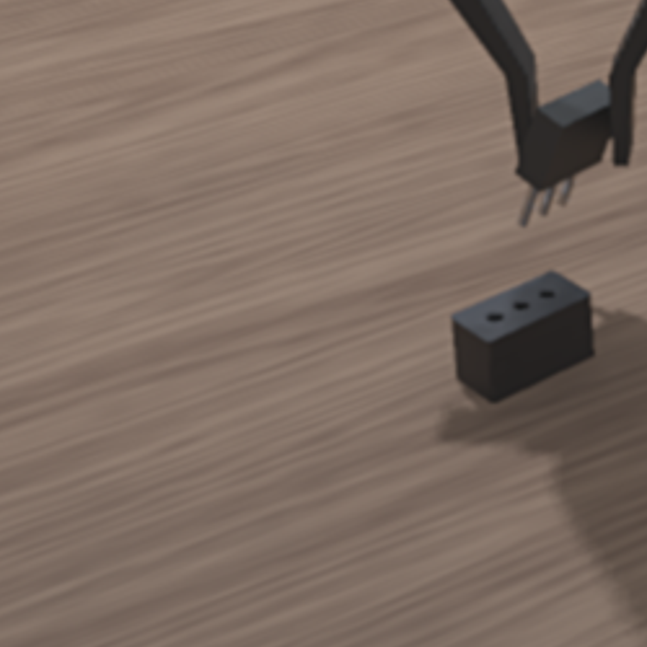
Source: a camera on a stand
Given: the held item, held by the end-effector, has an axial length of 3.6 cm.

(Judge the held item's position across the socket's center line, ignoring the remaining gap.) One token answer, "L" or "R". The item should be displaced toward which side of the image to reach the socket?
L

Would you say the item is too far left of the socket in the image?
No

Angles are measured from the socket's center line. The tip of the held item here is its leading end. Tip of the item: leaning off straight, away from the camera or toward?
Away

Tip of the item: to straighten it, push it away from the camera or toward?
Toward

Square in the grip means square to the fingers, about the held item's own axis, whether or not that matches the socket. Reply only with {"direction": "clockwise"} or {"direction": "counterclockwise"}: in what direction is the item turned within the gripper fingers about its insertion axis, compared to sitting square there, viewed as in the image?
{"direction": "clockwise"}

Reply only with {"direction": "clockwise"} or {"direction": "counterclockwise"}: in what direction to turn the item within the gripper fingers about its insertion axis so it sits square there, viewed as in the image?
{"direction": "counterclockwise"}

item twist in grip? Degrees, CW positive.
+33.3°

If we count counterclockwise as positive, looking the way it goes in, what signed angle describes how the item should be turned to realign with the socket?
-12.0°

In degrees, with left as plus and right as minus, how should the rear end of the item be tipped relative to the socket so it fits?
+18.8°

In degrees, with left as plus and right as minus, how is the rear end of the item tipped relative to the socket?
-18.8°

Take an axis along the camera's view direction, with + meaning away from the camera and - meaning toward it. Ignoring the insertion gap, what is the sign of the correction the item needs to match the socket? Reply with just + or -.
-
